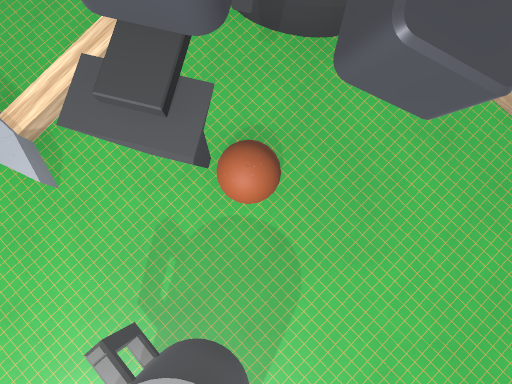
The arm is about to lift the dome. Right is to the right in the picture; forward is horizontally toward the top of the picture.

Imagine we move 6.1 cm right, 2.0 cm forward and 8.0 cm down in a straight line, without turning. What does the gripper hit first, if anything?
Nothing
